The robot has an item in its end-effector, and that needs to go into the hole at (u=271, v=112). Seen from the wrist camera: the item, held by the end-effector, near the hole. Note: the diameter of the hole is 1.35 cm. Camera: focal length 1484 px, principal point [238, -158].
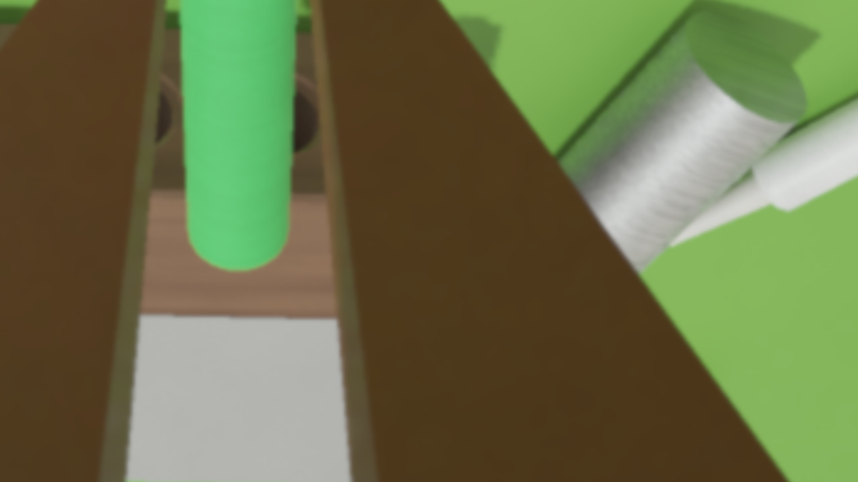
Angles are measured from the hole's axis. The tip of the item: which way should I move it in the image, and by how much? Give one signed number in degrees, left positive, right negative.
3°
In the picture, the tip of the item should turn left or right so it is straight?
left
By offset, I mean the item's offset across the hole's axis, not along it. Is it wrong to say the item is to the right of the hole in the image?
Yes
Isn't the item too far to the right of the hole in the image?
No
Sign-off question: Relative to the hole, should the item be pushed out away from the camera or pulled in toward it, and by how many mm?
Out away from the camera, 21.4 mm
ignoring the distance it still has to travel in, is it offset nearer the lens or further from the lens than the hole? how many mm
nearer the lens, 21.4 mm
